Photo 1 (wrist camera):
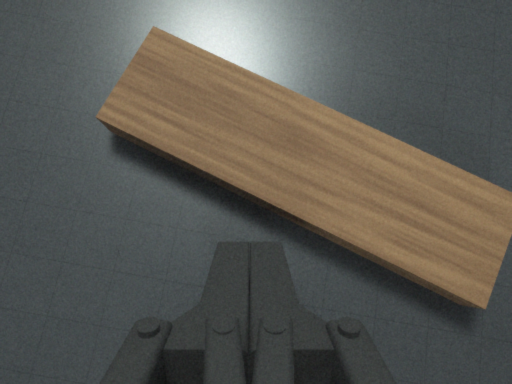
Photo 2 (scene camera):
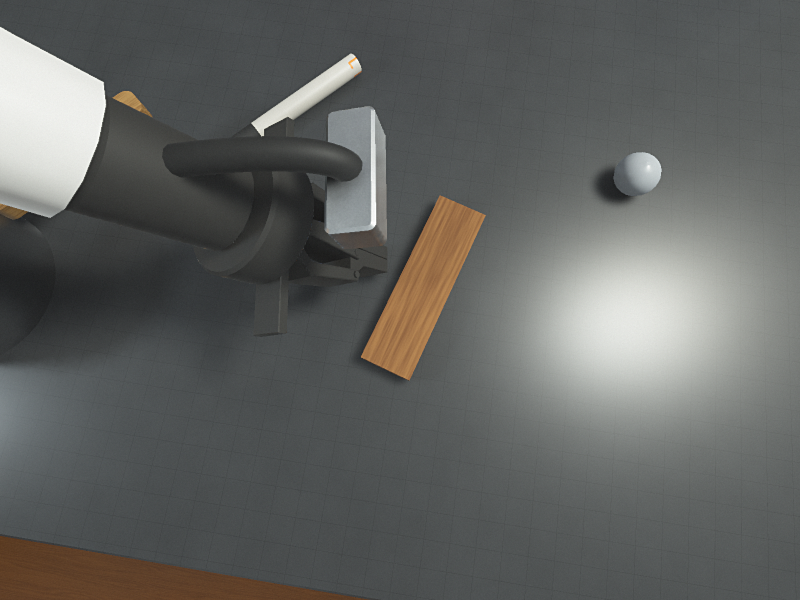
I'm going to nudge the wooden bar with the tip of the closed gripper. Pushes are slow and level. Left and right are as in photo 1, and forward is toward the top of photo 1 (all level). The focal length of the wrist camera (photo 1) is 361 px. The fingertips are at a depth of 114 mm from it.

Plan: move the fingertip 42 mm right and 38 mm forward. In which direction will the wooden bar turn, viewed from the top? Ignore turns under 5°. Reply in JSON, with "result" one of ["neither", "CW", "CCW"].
{"result": "CCW"}

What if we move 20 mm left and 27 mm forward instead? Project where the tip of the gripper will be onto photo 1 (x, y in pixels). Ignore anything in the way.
[188, 190]

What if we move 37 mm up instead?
[249, 277]
